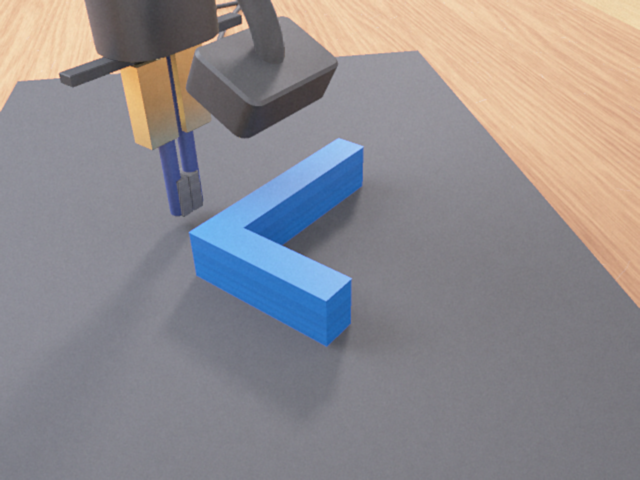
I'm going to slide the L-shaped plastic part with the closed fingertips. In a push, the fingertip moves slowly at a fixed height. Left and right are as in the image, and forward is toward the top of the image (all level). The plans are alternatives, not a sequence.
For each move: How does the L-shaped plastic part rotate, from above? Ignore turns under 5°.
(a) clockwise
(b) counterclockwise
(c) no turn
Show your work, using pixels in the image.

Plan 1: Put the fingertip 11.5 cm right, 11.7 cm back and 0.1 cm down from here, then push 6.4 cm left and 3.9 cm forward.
Center of mass: (285, 230)
Path: (376, 334) to (257, 285)
Looking along the push, its line passes 4.3 cm left of the center of mass.
Pushing on the left turns it clockwise.
Answer: a

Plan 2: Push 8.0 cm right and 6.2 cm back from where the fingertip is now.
Center of mass: (285, 230)
Path: (187, 208) to (307, 265)
Looking along the push, its line passes 1.2 cm right of the center of mass.
Pushing on the right turns it counterclockwise.
Answer: b

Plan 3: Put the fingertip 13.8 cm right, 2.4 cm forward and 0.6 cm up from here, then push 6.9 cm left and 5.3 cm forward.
Center of mass: (285, 230)
Path: (395, 178) to (295, 143)
Looking along the push, its line passes 9.2 cm right of the center of mass.
Pushing on the right turns it counterclockwise.
Answer: b

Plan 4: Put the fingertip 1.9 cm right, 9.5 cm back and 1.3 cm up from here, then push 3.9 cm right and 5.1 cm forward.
Center of mass: (285, 230)
Path: (190, 286) to (271, 229)
Looking along the push, its line passes 0.1 cm left of the center of mass.
That leaves almost no lever to turn it.
Answer: c

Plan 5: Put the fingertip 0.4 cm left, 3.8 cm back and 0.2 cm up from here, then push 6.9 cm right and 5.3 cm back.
Center of mass: (285, 230)
Path: (170, 239) to (278, 295)
Looking along the push, its line passes 4.4 cm right of the center of mass.
Pushing on the right turns it counterclockwise.
Answer: b

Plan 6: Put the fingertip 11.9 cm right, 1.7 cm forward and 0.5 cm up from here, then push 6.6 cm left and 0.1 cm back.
Center of mass: (285, 230)
Path: (367, 185) to (269, 188)
Looking along the push, its line passes 5.2 cm right of the center of mass.
Pushing on the right turns it counterclockwise.
Answer: b
